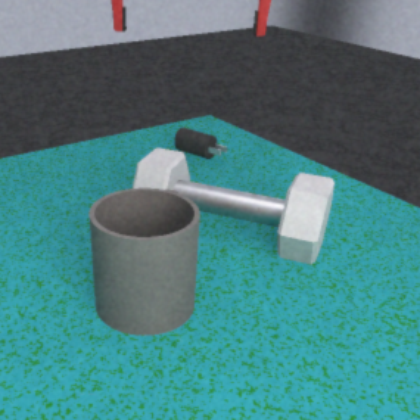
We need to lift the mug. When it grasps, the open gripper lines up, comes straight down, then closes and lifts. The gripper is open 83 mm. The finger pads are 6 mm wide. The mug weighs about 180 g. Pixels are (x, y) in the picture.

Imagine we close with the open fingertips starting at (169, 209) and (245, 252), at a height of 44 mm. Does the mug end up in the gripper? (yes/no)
no
